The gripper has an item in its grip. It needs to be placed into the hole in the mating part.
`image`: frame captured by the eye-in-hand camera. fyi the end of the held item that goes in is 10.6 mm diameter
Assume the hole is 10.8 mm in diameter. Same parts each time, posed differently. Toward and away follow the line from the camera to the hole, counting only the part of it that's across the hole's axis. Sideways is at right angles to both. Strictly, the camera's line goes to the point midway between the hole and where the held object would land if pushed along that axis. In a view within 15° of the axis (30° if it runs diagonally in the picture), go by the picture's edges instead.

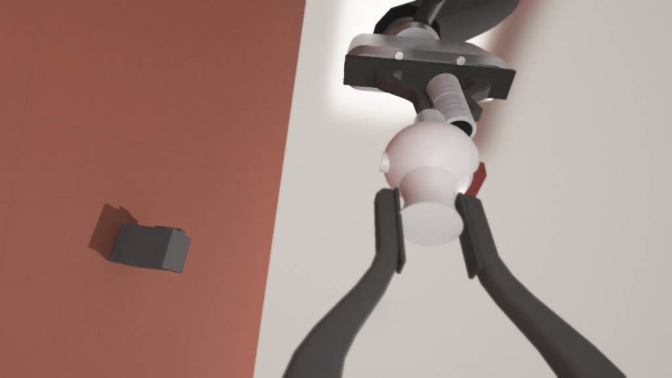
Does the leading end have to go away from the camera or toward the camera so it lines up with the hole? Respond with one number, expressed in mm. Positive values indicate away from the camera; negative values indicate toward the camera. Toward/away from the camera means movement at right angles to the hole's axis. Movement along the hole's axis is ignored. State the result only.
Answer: +10.9
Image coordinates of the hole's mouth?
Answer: (456, 132)
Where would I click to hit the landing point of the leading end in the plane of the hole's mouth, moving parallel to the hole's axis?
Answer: (428, 117)
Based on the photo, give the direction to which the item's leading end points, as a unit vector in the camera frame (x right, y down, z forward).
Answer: [0.21, -0.66, 0.72]

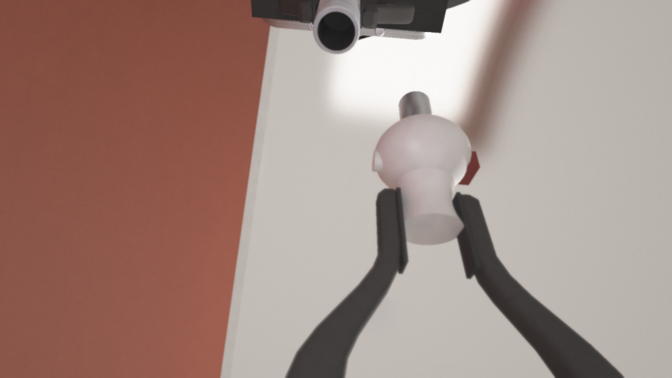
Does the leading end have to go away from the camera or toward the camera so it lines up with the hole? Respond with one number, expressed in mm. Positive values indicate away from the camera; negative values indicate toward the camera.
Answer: -26.1
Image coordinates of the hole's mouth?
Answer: (336, 32)
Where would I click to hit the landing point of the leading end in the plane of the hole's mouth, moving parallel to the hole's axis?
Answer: (413, 100)
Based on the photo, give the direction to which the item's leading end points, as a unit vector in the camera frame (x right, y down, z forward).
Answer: [0.06, -0.79, 0.61]

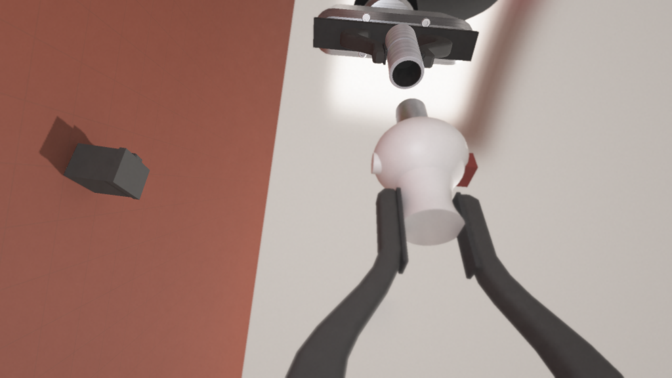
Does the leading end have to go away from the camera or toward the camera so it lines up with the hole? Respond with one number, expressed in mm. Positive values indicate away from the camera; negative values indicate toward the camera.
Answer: -1.4
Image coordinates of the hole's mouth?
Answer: (406, 74)
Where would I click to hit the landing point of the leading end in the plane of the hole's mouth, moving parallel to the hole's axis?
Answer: (404, 77)
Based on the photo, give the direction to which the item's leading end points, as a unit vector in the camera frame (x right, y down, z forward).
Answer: [0.05, -0.74, 0.67]

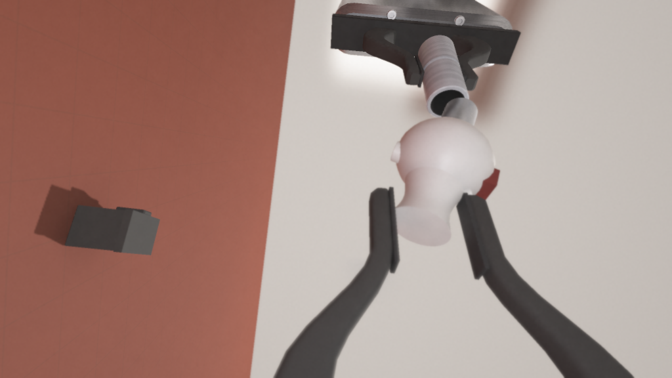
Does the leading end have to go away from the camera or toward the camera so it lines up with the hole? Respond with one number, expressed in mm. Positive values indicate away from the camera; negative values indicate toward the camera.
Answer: -2.0
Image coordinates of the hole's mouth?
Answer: (447, 103)
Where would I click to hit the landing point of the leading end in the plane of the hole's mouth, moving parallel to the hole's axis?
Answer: (459, 104)
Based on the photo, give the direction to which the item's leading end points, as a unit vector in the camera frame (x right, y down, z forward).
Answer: [0.43, -0.71, 0.55]

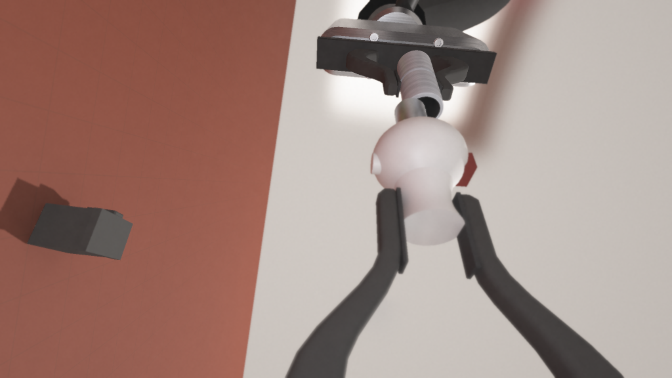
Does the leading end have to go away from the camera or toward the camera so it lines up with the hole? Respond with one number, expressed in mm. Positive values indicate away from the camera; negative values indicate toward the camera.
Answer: +1.7
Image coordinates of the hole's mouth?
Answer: (423, 110)
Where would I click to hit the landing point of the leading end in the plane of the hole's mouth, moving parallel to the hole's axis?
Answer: (409, 110)
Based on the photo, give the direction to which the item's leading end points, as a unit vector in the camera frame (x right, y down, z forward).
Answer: [0.04, -0.74, 0.67]
